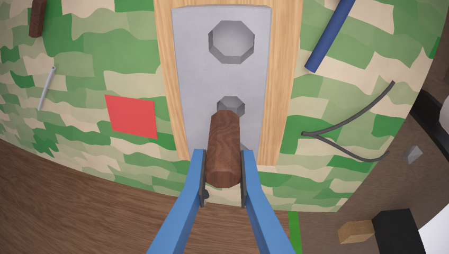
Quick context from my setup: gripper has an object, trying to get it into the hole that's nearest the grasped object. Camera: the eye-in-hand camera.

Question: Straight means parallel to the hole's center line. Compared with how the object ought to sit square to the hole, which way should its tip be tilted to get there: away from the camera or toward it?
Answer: Away from the camera

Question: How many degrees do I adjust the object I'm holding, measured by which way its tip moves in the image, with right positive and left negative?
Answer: 4°

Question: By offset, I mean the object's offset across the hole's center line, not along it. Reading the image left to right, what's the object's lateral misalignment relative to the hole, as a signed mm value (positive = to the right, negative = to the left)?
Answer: -2.5 mm

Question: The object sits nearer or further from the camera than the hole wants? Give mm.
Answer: Further, 6.2 mm.

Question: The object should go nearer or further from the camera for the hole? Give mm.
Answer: Nearer, 6.2 mm.
